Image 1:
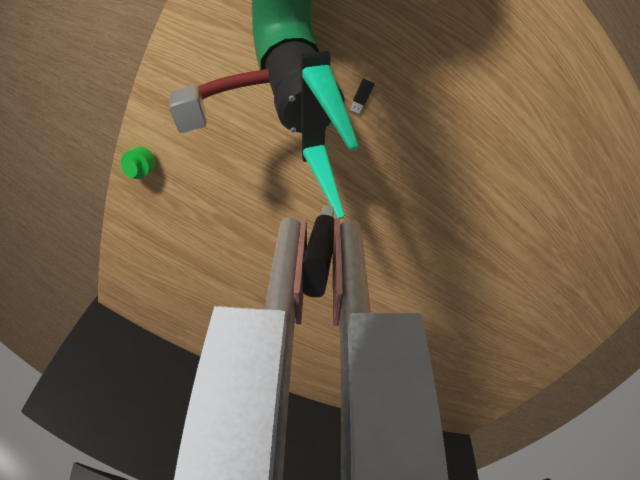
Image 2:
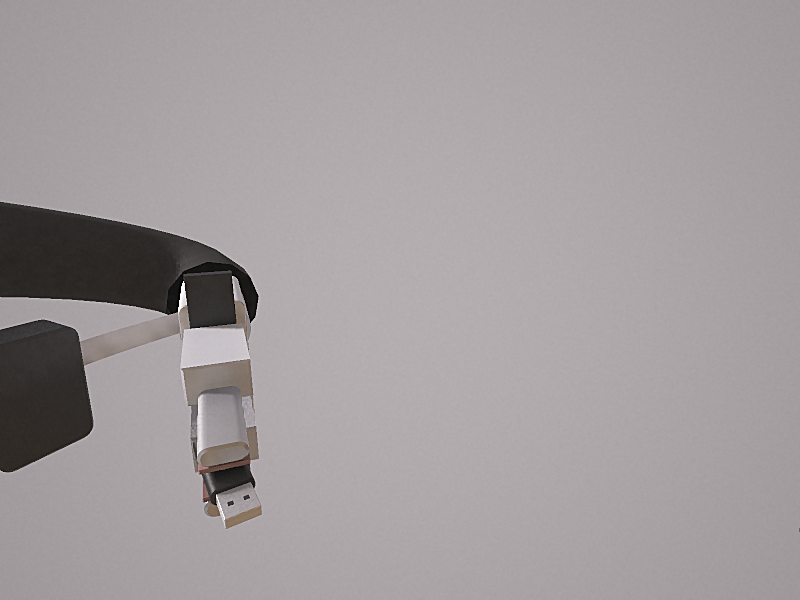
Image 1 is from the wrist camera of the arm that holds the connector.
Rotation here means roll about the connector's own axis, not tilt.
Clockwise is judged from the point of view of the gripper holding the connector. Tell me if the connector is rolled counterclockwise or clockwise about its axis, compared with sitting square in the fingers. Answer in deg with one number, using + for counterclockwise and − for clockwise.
0
